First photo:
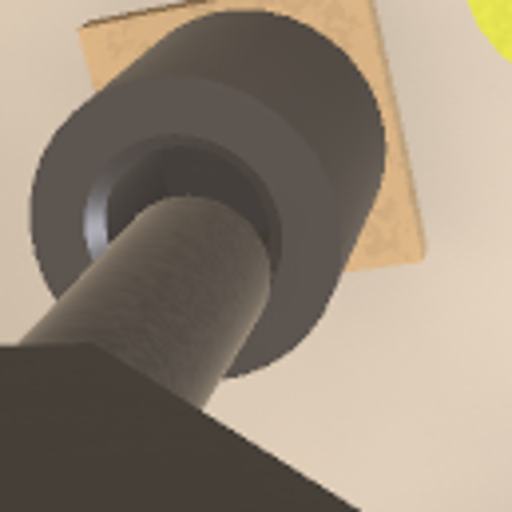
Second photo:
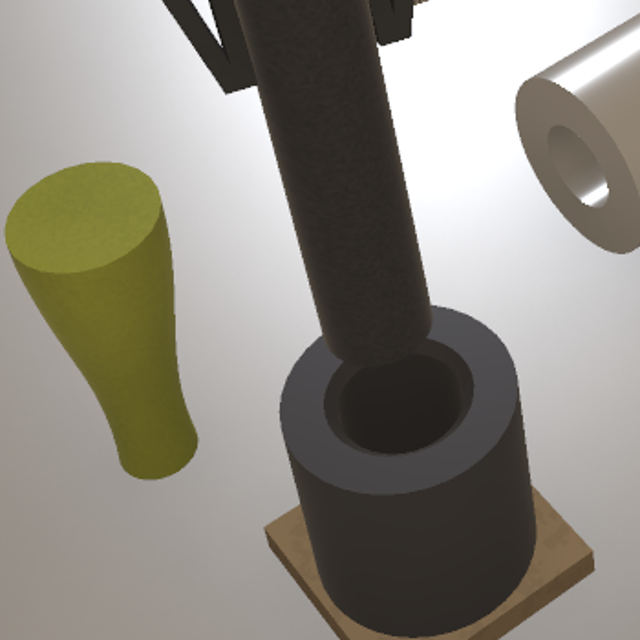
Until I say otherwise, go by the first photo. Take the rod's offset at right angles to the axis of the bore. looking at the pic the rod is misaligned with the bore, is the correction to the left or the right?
to the left

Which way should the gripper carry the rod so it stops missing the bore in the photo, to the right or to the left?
It should carry it to the left.

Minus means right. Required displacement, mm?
3.9 mm
